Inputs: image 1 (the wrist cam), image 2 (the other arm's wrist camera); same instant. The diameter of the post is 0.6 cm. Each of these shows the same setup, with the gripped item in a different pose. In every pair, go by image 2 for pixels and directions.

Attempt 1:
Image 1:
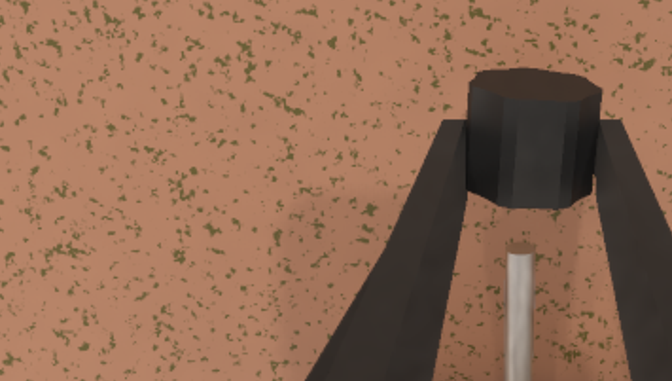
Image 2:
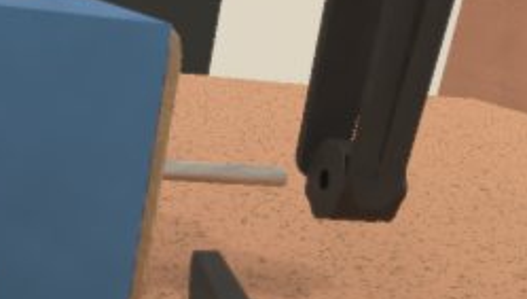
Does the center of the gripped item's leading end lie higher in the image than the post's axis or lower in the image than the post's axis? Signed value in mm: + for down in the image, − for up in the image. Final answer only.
0.0

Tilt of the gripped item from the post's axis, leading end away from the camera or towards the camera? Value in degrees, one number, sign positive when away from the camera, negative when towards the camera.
3
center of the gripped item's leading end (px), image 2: (324, 179)

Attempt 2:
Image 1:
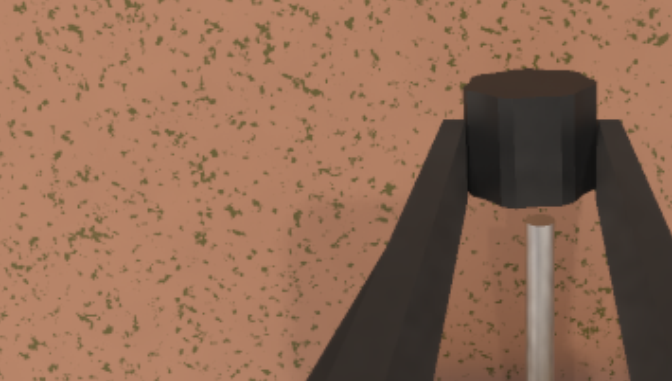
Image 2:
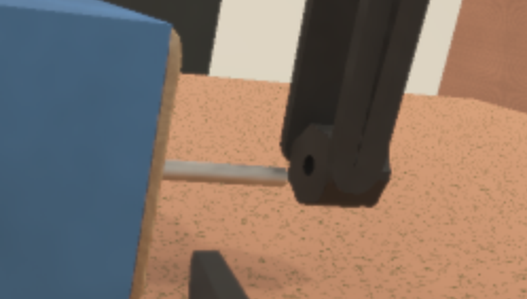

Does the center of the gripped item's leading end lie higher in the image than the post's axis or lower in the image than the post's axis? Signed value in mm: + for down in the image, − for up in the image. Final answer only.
-4.0

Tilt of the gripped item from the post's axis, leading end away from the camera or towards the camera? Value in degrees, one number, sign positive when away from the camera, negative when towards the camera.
-1
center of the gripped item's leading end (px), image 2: (308, 165)

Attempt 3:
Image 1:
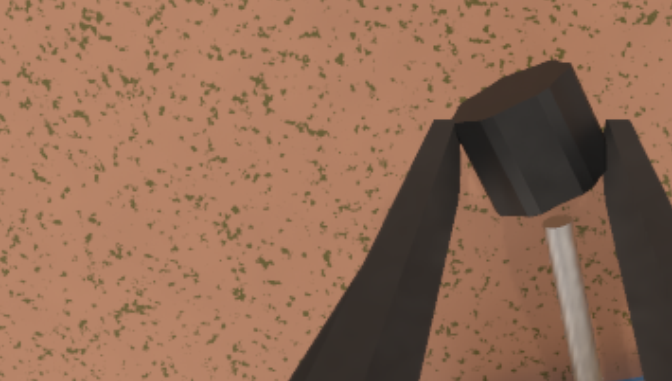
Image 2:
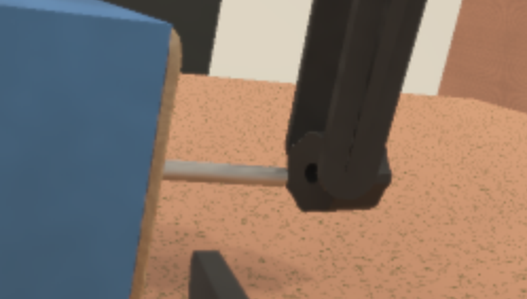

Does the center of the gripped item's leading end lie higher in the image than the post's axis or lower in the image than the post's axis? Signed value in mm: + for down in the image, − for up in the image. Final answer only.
-1.7

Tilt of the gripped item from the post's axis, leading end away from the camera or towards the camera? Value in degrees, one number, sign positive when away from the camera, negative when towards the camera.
-13
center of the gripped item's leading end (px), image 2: (312, 173)

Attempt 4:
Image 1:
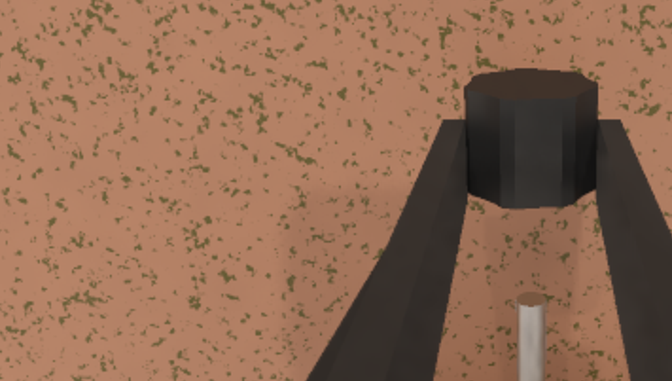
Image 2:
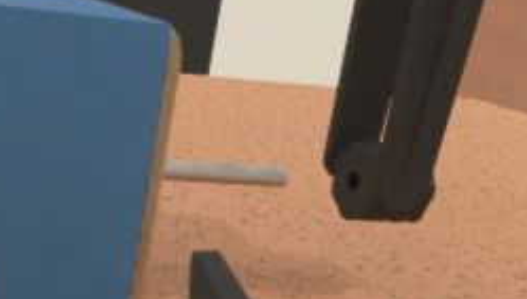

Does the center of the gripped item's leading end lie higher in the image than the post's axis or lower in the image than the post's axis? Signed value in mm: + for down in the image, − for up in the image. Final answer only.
0.0

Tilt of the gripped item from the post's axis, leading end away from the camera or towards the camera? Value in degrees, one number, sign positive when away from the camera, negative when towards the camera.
0
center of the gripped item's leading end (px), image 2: (353, 181)

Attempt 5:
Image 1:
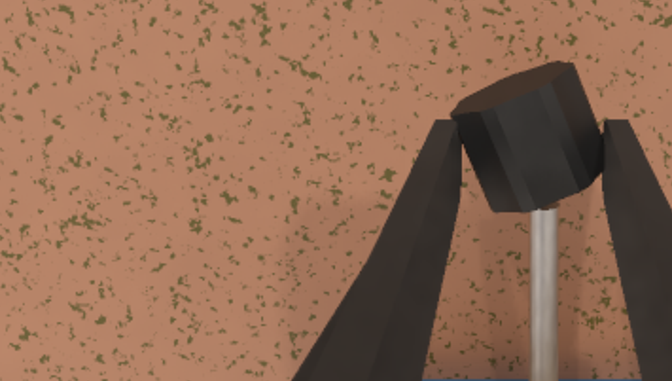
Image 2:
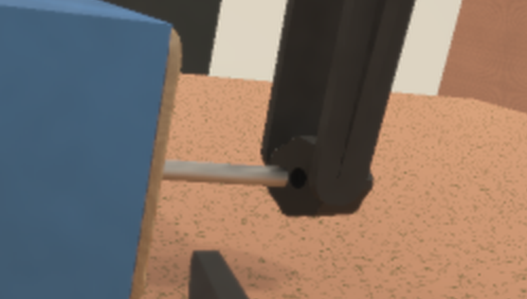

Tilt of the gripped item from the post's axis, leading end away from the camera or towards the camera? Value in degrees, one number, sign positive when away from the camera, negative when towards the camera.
-22
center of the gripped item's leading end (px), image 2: (298, 178)
